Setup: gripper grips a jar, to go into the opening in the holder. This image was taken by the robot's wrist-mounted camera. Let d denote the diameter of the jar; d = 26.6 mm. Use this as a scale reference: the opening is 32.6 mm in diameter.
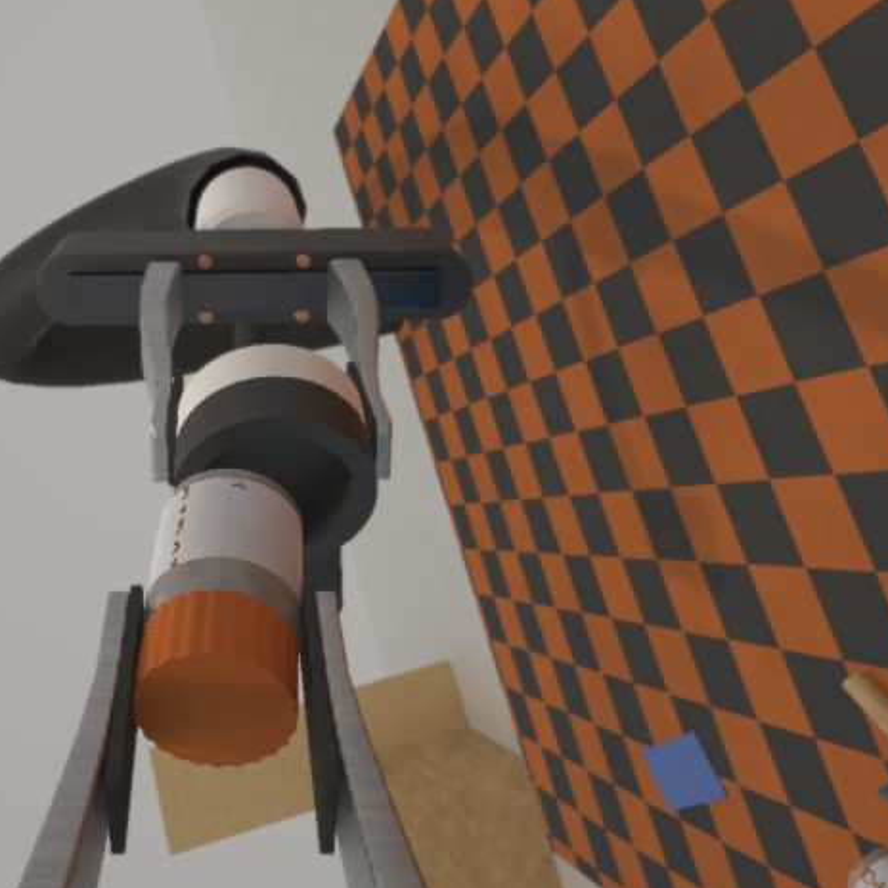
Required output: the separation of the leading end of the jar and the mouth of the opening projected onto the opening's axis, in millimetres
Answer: 10.5 mm

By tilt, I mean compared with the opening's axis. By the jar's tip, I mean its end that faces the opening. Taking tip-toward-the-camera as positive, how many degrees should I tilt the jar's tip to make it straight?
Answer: 5 degrees

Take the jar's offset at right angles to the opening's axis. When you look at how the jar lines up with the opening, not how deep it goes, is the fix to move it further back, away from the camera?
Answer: Yes

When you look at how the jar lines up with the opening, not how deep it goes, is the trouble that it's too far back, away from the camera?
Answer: No

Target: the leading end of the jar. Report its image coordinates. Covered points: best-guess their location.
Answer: (232, 516)

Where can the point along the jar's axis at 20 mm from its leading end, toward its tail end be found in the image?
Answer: (224, 598)

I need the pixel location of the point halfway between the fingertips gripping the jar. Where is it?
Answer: (222, 616)

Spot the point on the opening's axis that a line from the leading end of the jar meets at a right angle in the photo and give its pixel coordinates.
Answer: (278, 535)

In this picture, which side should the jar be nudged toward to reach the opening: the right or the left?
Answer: It should be nudged toward the right.

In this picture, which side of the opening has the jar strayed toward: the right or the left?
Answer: It has strayed toward the left.

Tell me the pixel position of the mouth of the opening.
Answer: (275, 495)

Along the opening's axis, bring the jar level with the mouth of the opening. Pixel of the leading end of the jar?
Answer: (231, 476)

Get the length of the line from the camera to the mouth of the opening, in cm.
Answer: 18.8 cm

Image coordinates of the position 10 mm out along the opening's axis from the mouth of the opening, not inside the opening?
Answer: (278, 533)
